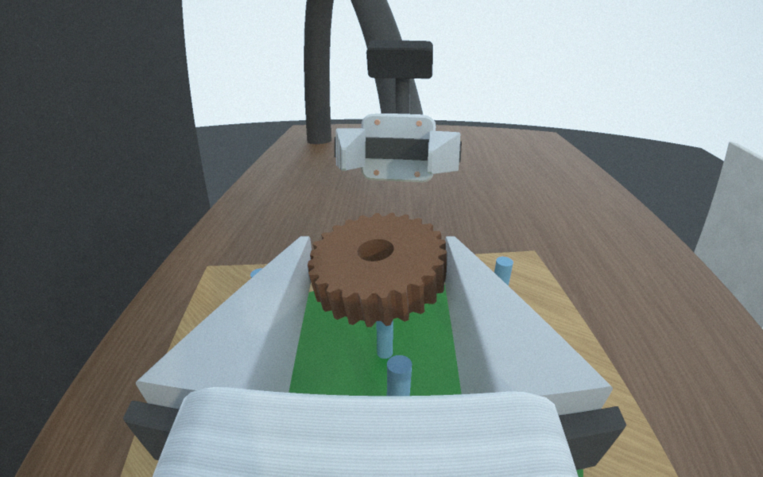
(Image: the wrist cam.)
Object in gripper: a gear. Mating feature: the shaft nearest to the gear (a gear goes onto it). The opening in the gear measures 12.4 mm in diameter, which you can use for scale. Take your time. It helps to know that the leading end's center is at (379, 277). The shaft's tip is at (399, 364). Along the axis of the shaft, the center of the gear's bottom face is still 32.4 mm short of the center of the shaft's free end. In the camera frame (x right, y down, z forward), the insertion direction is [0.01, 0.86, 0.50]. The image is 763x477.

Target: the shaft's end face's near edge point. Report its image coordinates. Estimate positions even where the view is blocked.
(399, 373)
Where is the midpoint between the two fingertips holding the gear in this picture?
(377, 253)
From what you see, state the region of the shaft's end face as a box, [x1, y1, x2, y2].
[387, 355, 411, 373]
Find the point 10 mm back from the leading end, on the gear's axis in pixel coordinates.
(376, 254)
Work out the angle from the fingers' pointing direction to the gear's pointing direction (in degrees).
85
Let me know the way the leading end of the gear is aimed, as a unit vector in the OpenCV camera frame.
[0.11, 0.82, 0.57]
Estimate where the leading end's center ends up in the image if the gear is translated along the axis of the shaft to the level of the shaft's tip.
(380, 342)
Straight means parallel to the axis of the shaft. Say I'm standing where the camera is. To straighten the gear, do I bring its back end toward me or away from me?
Away
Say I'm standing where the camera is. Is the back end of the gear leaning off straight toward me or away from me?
Toward
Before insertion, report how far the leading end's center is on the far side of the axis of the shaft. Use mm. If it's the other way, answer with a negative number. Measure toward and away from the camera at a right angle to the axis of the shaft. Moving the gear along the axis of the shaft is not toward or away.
12
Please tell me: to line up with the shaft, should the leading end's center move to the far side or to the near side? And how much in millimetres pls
12 mm to the near side
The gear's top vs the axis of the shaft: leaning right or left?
left
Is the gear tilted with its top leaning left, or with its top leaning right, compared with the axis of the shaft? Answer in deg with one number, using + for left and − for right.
6
